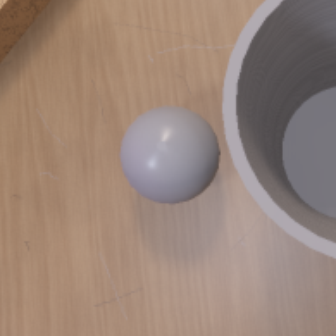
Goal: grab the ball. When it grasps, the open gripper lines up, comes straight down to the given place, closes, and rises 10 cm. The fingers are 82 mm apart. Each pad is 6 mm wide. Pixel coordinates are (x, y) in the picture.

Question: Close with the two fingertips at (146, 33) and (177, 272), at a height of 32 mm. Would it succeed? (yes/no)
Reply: no
